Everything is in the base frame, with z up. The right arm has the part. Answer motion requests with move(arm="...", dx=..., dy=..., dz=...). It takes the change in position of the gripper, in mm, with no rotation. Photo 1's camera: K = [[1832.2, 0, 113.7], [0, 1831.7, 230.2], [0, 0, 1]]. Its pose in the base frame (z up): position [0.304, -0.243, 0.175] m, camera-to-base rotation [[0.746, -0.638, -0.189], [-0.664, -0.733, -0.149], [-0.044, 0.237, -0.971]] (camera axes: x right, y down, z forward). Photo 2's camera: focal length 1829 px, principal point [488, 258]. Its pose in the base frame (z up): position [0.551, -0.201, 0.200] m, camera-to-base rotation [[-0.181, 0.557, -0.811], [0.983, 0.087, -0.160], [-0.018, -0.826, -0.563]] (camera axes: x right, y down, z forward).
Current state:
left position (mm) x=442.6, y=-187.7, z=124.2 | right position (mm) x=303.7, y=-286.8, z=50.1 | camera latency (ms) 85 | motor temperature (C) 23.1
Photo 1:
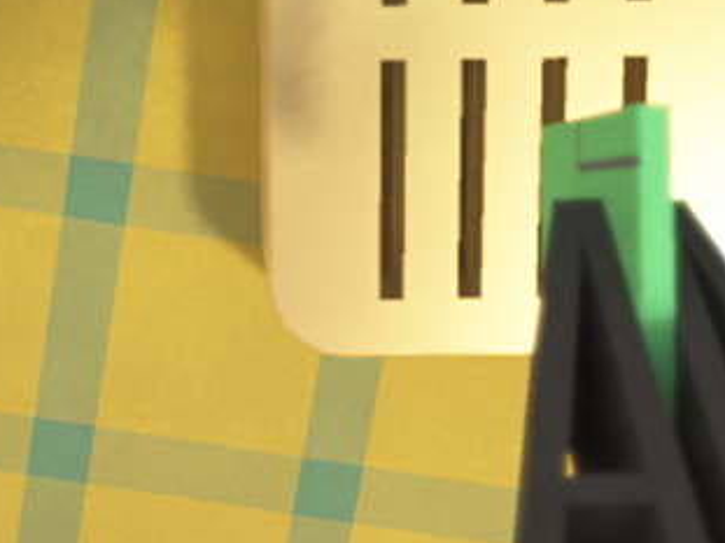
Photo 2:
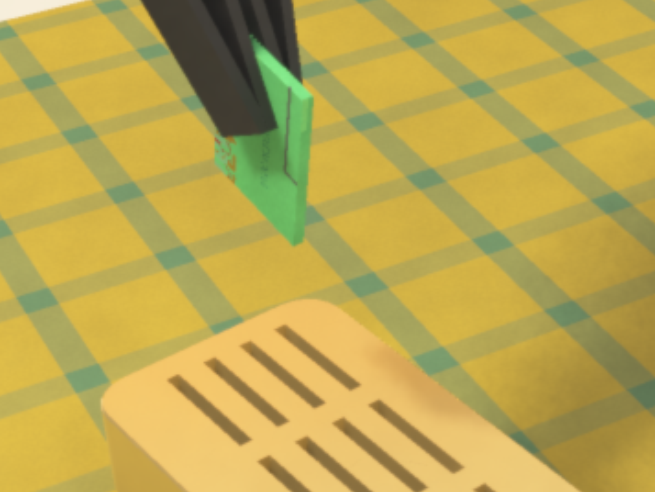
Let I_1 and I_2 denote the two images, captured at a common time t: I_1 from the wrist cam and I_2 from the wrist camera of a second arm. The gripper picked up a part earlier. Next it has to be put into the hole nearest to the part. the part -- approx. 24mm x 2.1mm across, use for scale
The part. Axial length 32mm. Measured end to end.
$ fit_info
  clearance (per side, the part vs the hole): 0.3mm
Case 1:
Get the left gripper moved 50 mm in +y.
move(arm="left", dx=0.0, dy=50.0, dz=0.0)

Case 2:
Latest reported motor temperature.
23.1 C
